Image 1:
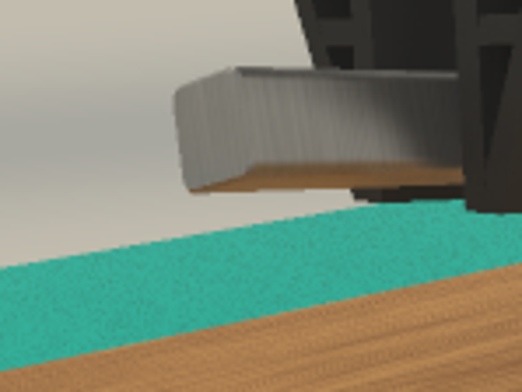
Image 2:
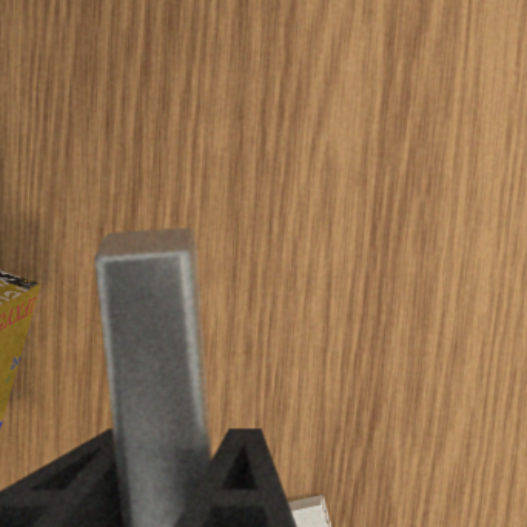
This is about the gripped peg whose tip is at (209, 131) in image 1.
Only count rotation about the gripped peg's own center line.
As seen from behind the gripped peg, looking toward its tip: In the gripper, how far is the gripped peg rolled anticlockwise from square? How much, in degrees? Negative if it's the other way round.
-14
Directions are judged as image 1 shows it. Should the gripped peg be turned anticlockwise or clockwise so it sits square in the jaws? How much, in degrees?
14° clockwise
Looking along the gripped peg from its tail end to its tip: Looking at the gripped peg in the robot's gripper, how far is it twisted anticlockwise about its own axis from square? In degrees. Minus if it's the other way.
-14
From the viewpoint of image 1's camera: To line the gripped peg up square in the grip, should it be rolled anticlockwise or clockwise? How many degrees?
14° clockwise
